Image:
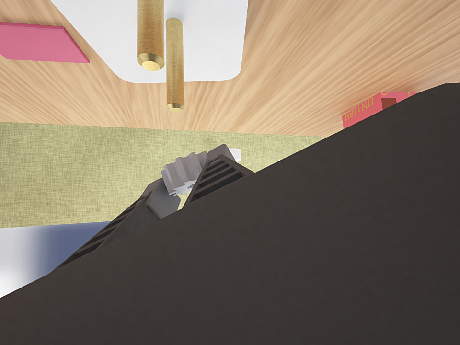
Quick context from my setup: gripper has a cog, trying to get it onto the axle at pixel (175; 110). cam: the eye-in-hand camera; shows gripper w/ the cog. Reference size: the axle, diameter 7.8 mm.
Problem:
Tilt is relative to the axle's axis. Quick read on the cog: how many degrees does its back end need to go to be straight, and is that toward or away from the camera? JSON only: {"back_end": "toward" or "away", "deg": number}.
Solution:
{"back_end": "away", "deg": 9}
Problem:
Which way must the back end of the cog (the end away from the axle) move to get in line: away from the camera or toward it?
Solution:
Away from the camera
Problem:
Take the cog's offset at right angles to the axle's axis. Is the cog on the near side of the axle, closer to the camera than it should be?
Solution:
No
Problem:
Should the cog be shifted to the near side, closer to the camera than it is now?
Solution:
Yes
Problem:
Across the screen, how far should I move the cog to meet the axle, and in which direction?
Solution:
4.2 mm to the left
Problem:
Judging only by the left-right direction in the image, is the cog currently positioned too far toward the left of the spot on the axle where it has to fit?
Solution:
No
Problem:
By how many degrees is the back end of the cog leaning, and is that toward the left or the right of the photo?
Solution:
20°, toward the right.
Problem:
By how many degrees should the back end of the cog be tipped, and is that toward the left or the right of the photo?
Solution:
20°, toward the left.
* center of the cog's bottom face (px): (186, 163)
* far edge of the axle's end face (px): (176, 112)
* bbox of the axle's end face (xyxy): [170, 107, 181, 112]
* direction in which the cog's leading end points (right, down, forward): [-0.40, -0.90, 0.18]
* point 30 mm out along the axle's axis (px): (177, 177)
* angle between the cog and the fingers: 55°
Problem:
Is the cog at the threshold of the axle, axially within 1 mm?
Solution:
no
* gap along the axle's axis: 21.7 mm
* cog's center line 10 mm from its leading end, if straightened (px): (186, 184)
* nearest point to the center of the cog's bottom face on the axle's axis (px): (176, 158)
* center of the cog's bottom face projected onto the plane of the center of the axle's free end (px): (185, 121)
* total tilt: 22°
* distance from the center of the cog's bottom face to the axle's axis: 13.5 mm
